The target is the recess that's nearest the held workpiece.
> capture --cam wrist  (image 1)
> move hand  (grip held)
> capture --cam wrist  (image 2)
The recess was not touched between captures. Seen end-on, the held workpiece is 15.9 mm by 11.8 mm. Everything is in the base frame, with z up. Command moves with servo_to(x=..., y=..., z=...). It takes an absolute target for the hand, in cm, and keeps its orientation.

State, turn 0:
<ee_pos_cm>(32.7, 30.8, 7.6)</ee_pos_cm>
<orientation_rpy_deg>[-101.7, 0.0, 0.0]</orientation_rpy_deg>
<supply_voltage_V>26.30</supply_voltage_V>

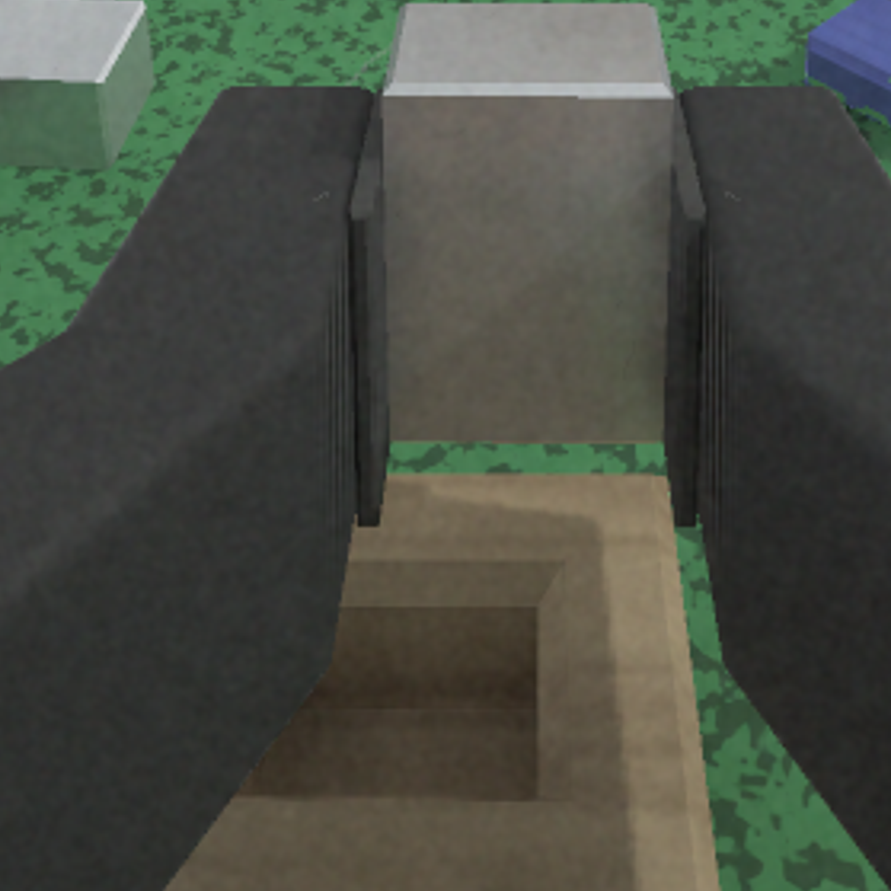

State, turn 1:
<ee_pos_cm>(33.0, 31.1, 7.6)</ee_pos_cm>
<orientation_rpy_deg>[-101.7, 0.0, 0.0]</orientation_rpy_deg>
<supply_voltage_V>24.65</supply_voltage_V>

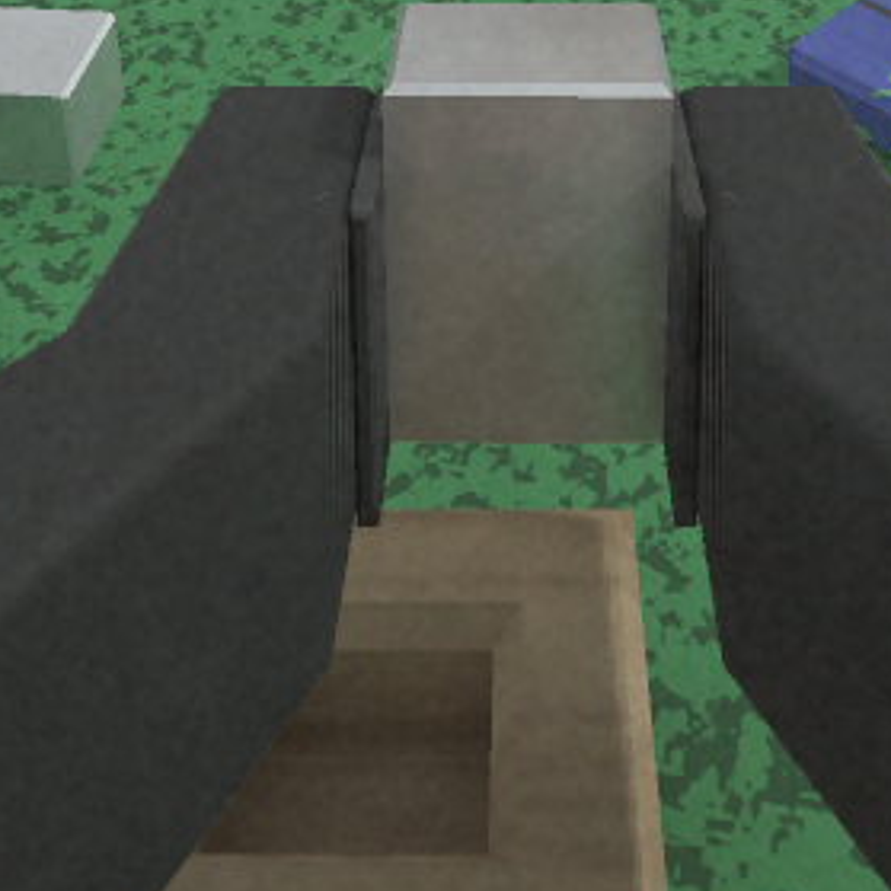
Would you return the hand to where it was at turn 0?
servo_to(x=32.7, y=30.8, z=7.6)
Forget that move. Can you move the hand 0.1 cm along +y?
servo_to(x=33.0, y=31.2, z=7.6)
